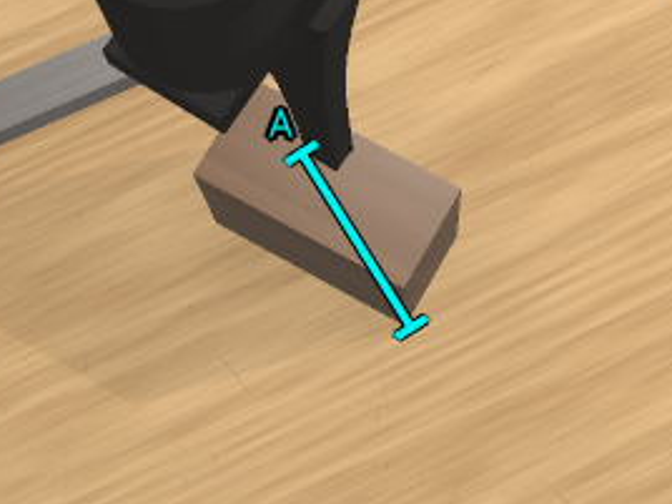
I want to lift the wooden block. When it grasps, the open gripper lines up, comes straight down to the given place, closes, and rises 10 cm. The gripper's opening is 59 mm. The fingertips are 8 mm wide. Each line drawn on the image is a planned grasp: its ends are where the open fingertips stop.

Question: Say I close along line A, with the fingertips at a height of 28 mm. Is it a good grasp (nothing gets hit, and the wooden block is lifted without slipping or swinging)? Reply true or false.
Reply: false
